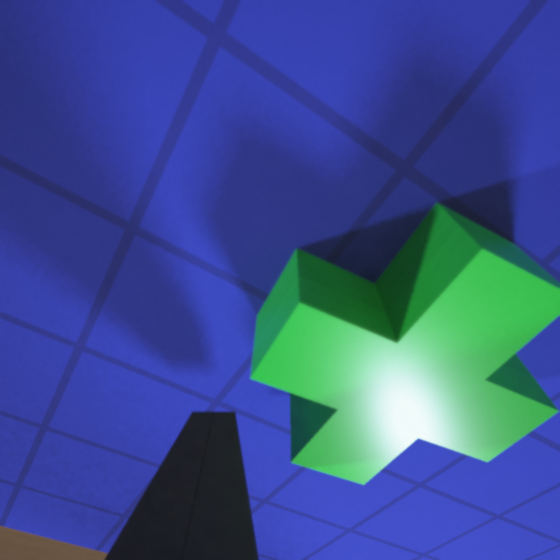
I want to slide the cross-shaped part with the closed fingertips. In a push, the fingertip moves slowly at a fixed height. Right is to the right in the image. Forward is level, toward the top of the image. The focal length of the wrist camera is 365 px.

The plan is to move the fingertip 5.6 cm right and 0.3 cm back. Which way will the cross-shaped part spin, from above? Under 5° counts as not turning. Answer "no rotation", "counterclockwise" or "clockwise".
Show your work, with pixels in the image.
The push goes from [217, 425] to [398, 433].
In the image, it goes mostly right.
The center of mass is at [396, 359]. Projected to the push's height, it's at [397, 363].
The push's line passes below the center of mass.
Pushing right, below the center of mass, turns it counterclockwise.
Answer: counterclockwise
